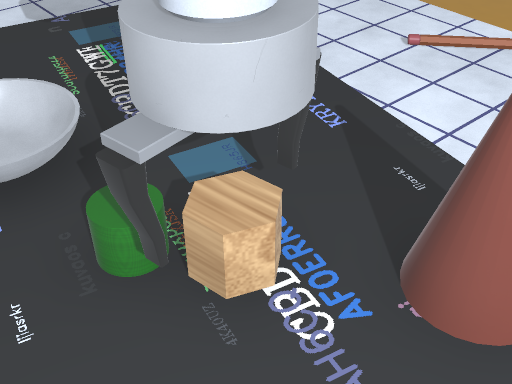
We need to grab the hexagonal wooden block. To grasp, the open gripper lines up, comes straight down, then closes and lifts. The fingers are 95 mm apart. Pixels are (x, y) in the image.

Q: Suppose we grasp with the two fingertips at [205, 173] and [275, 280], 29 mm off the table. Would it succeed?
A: Yes.
